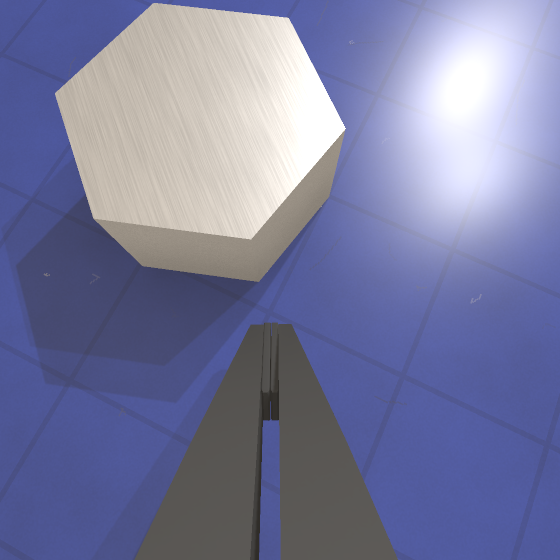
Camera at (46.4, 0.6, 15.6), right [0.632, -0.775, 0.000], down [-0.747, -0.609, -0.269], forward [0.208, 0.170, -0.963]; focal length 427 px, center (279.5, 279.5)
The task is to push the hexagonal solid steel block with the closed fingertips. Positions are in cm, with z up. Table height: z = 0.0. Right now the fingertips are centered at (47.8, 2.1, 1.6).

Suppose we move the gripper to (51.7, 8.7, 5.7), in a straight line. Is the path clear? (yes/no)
no

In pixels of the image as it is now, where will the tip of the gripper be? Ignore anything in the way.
(174, 57)

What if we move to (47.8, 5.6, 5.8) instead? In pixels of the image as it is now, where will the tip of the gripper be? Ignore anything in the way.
(158, 221)

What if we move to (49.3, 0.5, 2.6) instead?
(341, 321)
